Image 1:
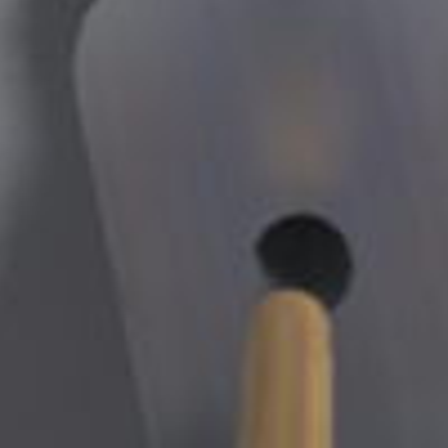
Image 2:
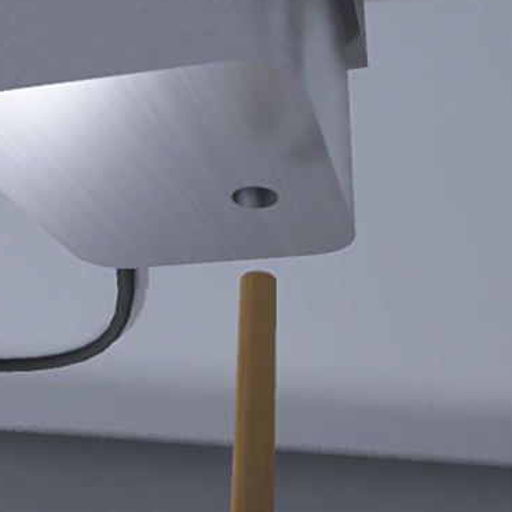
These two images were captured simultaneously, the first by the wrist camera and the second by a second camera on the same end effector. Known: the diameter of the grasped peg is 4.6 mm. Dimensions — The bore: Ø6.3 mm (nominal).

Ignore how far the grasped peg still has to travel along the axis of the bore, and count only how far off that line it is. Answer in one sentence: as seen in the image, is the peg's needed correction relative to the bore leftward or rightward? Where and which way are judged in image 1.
Its needed correction is rightward.

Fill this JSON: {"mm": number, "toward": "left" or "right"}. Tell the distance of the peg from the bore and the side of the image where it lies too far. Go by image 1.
{"mm": 1, "toward": "left"}

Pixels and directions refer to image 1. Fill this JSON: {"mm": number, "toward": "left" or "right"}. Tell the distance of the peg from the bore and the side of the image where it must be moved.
{"mm": 1, "toward": "right"}
